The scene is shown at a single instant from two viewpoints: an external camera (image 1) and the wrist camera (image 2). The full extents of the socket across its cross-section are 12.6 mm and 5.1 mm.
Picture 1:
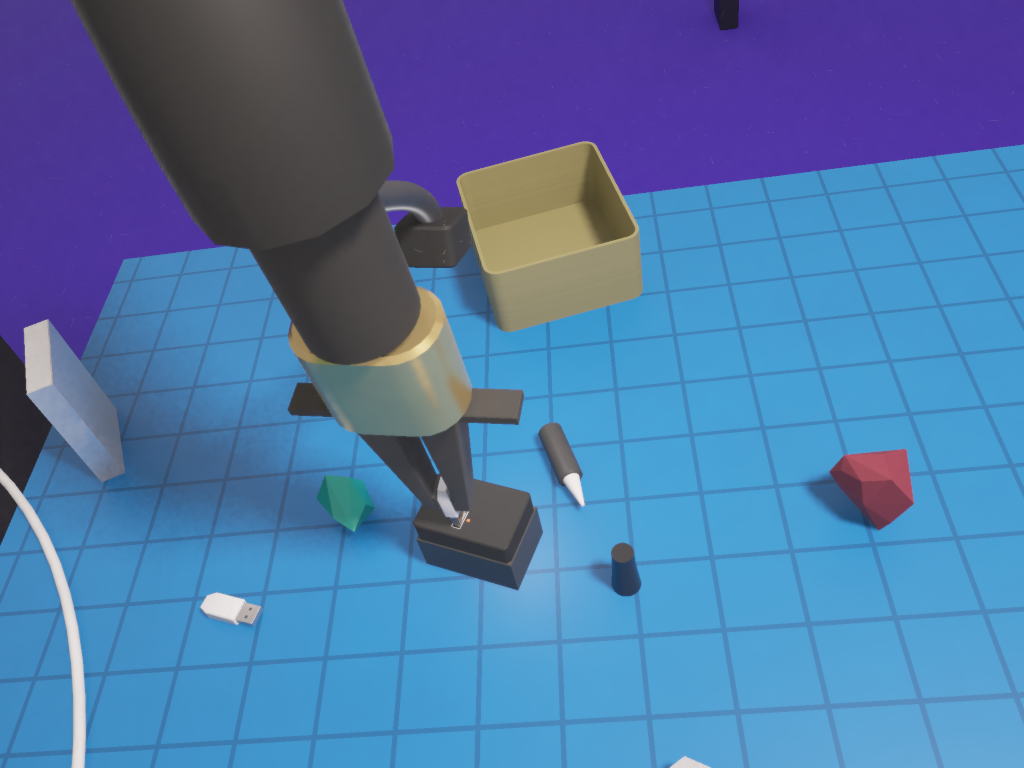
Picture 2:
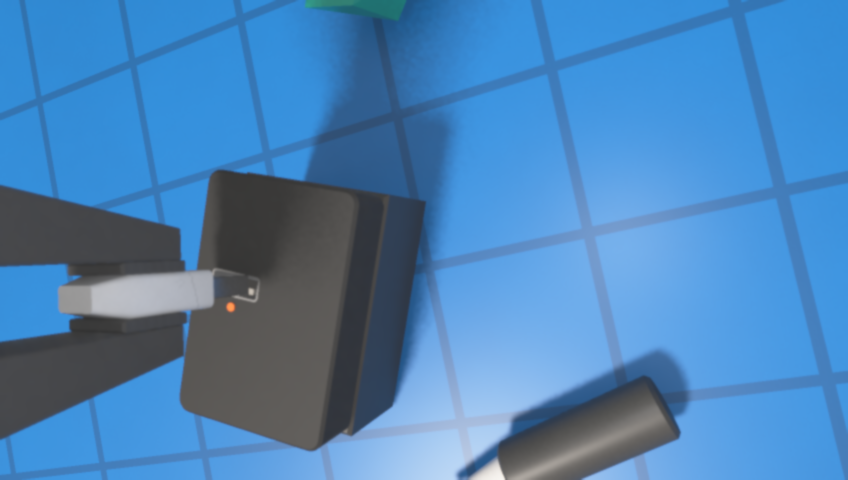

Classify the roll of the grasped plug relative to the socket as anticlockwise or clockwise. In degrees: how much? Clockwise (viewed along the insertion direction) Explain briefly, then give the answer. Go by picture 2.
Across its tip, its midline runs from (228, 275) to (229, 294)
Matched to the socket, that would run from (230, 275) to (227, 294)
So it's rolled about 12° anticlockwise
Final answer: anticlockwise, 12°
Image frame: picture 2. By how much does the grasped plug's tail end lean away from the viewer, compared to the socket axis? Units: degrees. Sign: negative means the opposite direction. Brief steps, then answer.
Tip at (229, 284)
30 mm back along its center line: (115, 295)
If it were straight, that would be at (127, 296)
The difference has a component of 11.9 px away from the viewer
At about 4.17 px/mm, that's 11.9 / 4.17 = 2.9 mm
Its tail end leans asin(2.9 / 30) = 6° that way, so its tip points toward the viewer
Final answer: 6
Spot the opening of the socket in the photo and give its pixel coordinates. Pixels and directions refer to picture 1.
(460, 518)
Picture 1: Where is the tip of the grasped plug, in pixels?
(459, 516)
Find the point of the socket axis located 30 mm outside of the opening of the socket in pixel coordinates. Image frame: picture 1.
(449, 488)
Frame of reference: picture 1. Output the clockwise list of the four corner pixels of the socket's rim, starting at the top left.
(460, 508), (468, 510), (459, 528), (451, 526)
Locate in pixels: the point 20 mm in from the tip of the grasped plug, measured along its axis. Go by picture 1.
(450, 499)
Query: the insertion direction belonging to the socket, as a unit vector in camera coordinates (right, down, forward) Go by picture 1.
[0.16, 0.65, 0.74]
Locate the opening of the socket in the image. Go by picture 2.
(234, 284)
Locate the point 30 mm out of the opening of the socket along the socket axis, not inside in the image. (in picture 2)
(136, 296)
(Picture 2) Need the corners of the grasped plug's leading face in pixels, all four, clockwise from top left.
(209, 275), (249, 274), (249, 294), (209, 294)
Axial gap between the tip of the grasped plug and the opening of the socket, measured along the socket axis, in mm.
2.2 mm
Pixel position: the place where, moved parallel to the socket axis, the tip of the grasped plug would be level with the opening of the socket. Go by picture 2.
(235, 284)
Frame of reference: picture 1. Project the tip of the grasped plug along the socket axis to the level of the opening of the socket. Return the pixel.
(459, 518)
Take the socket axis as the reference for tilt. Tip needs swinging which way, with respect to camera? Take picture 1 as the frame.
Toward the camera.
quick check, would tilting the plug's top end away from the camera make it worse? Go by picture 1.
no
